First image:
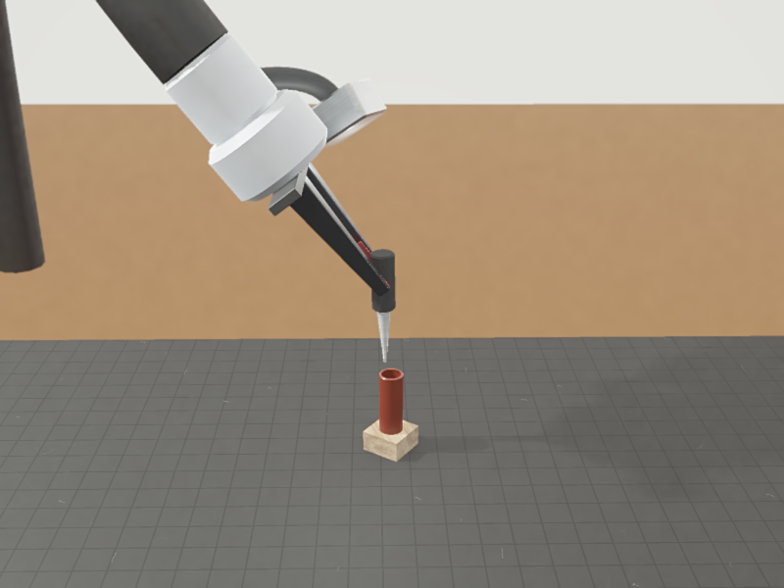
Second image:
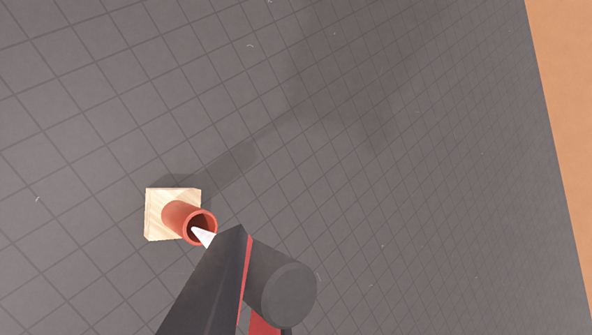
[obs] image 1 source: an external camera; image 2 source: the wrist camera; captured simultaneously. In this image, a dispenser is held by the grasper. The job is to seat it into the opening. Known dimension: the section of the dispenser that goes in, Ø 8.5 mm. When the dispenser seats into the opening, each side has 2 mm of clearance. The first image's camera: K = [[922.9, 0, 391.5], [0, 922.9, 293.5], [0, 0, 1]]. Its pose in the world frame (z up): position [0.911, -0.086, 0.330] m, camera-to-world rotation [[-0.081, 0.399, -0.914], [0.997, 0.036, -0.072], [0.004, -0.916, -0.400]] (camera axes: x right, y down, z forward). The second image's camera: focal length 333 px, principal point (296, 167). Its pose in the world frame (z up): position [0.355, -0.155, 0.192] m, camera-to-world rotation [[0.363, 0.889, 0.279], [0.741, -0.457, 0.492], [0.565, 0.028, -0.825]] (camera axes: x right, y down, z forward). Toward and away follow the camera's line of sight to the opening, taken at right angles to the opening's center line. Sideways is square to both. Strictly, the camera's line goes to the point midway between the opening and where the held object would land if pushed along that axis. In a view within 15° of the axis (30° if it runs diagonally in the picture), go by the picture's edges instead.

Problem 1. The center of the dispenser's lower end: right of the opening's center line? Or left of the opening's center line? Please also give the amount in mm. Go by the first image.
Left, 3.8 mm

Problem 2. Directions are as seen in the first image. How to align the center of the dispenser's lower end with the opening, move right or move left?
Right

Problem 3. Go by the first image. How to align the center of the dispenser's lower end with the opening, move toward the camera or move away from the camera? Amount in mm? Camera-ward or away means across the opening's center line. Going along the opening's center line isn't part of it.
Toward, 4.0 mm

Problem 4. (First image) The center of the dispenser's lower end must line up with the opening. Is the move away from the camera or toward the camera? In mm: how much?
Toward, 4.0 mm

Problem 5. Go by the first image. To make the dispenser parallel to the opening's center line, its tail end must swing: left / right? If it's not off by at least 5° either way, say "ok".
ok

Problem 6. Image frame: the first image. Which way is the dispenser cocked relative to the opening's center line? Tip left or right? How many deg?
Right, 1°
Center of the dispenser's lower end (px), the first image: (385, 361)
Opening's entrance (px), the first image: (391, 373)
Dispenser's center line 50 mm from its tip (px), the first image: (383, 288)
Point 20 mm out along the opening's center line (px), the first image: (391, 345)
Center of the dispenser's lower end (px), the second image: (193, 228)
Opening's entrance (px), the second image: (201, 227)
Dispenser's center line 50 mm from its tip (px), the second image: (247, 265)
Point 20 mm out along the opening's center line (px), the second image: (218, 237)
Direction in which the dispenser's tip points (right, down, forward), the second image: [-0.55, -0.05, 0.83]
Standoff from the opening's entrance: 6.6 mm
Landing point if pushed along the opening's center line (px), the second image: (188, 225)
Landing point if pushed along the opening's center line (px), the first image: (385, 370)
